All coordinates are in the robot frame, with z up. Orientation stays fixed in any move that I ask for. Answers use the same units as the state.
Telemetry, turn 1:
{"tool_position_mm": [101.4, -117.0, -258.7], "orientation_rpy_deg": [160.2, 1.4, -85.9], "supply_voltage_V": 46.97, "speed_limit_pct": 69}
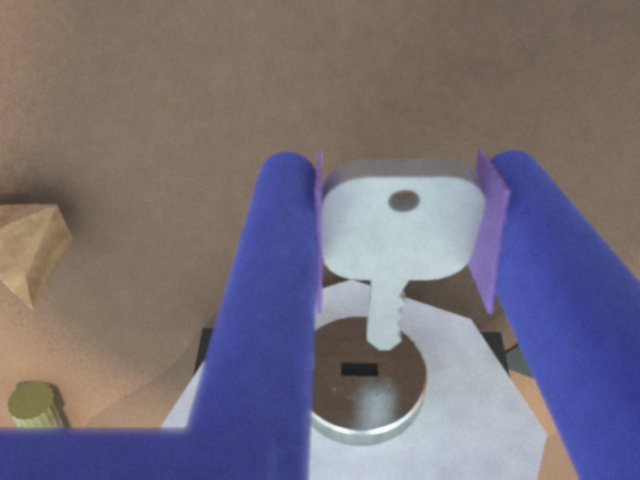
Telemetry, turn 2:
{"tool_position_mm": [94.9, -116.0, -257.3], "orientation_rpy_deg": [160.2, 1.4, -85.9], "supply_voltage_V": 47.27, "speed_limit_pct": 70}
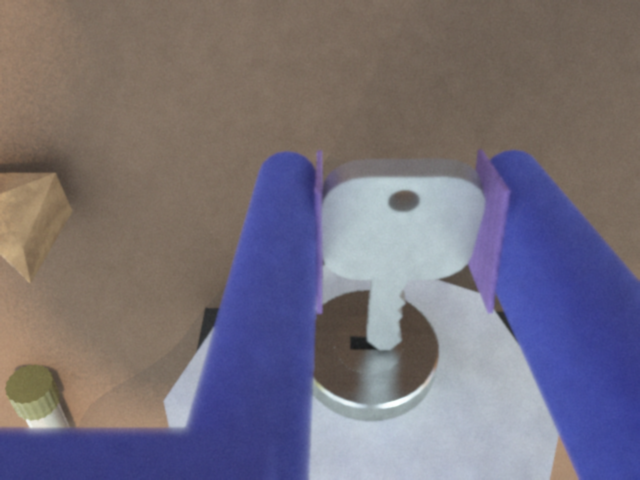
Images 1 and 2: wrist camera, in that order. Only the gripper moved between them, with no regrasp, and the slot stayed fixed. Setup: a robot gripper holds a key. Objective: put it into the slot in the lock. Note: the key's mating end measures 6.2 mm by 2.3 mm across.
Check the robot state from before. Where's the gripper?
[94.9, -116.0, -257.3]
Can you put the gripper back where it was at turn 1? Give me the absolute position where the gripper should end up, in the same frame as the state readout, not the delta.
[101.4, -117.0, -258.7]
